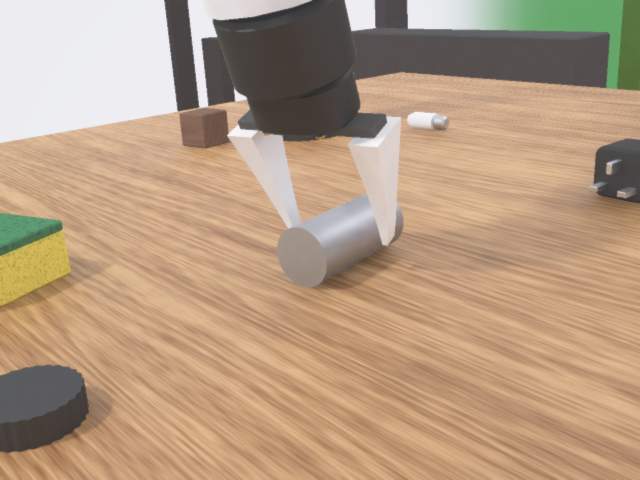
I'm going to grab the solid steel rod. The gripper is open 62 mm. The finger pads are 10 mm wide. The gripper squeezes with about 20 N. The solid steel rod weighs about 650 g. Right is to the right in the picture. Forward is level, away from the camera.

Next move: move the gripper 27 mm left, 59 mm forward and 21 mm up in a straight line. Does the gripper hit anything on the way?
Yes
